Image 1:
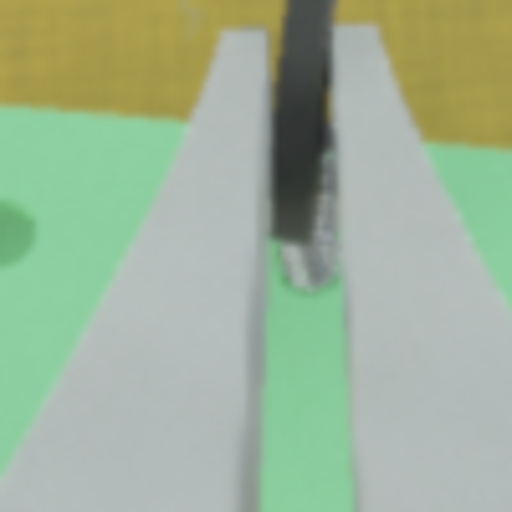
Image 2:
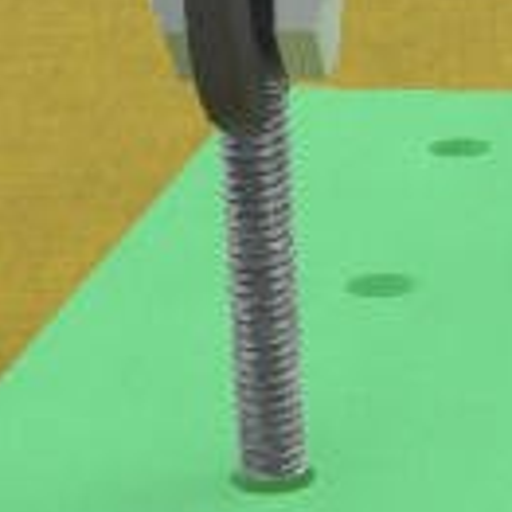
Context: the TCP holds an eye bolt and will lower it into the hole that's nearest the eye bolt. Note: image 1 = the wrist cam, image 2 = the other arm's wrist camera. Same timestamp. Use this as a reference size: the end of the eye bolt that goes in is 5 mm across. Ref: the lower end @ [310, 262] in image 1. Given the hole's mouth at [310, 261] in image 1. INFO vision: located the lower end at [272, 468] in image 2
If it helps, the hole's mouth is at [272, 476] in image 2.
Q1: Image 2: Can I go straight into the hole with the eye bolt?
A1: Yes. It's lined up and straight, so guide it straight in.
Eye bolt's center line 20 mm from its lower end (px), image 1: [306, 178]
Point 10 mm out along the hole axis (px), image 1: [308, 222]
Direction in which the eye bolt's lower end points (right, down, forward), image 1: [0.02, 0.48, 0.87]
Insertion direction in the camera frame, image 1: [0.02, 0.48, 0.88]
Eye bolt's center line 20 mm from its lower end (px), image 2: [257, 198]
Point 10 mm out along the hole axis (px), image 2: [265, 344]
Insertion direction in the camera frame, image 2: [0.03, 0.92, 0.38]
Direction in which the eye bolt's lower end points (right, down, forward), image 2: [0.03, 0.92, 0.38]
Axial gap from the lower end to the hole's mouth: 1 mm
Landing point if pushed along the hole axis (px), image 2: [273, 475]
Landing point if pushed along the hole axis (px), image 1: [310, 264]
